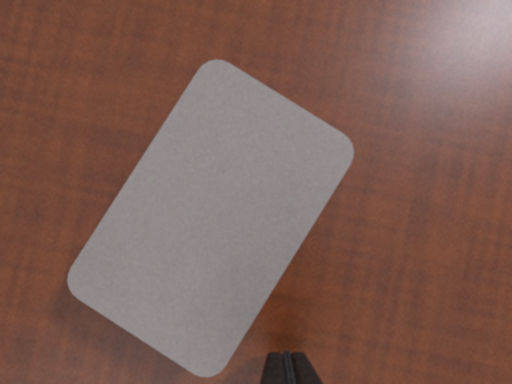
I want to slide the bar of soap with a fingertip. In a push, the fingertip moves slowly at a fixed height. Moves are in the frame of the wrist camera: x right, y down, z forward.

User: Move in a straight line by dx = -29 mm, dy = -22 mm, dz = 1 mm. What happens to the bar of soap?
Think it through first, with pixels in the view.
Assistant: The push goes from (286, 361) to (204, 297).
In the view, it goes mostly left.
The center of mass is at (216, 214).
The push's line passes below the center of mass.
Pushing left, below the center of mass, turns it clockwise.
Answer: It slides, and turns clockwise by about 20° (seen from above).

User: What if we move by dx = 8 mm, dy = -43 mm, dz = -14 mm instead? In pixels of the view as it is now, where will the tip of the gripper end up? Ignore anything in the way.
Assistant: (316, 245)
